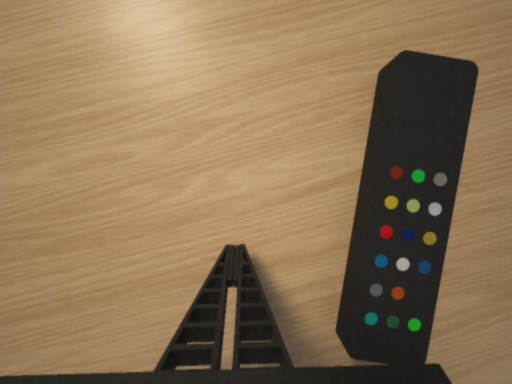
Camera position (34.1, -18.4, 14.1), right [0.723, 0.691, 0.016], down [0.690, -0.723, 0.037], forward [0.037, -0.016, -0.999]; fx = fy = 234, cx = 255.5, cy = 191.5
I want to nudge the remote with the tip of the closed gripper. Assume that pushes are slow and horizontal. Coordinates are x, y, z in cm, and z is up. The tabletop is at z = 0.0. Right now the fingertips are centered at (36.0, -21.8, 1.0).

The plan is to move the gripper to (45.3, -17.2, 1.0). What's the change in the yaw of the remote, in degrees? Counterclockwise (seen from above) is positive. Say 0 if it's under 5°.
24
